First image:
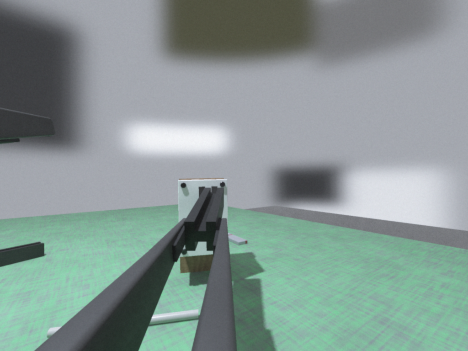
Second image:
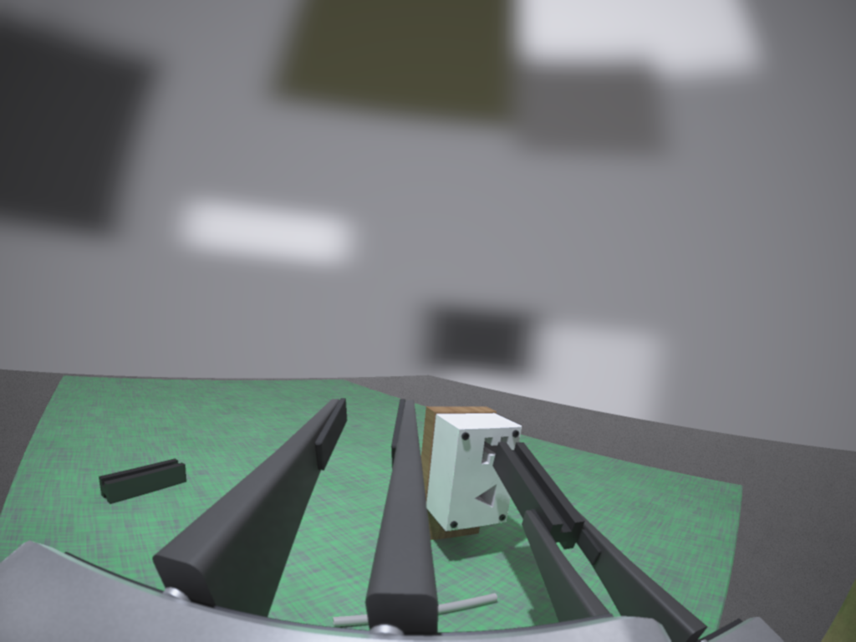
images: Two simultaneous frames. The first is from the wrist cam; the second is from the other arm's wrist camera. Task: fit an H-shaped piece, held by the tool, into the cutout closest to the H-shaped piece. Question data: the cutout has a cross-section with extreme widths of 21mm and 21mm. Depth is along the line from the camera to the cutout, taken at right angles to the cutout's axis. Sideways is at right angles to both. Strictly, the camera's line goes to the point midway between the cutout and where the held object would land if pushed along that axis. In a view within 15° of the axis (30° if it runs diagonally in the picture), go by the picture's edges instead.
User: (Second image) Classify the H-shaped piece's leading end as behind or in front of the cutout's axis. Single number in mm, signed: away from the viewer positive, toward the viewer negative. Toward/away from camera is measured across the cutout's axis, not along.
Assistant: +5.5
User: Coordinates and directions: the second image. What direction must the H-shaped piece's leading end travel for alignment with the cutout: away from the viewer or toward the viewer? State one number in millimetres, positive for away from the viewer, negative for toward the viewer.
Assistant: -5.5
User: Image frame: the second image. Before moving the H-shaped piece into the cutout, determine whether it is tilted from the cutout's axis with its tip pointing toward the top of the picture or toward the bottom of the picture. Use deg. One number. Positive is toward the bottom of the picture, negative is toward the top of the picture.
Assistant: -15
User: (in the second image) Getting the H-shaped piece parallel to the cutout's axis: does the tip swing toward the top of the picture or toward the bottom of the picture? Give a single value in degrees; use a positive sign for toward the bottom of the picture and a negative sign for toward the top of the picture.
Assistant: +15
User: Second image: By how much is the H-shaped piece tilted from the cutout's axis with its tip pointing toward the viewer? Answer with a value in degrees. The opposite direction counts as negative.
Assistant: -4
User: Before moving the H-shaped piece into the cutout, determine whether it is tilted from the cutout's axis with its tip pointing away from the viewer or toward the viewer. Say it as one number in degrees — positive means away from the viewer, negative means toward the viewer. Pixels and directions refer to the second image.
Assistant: +4
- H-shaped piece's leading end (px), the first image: [214, 196]
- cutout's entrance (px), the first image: [208, 195]
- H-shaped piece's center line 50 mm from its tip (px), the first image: [208, 212]
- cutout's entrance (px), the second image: [495, 450]
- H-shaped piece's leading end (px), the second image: [508, 454]
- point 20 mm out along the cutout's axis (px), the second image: [509, 459]
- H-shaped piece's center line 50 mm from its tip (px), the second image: [533, 492]
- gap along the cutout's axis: 8.9 mm
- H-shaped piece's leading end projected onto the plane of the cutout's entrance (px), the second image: [501, 450]
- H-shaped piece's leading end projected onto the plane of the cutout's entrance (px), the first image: [213, 196]
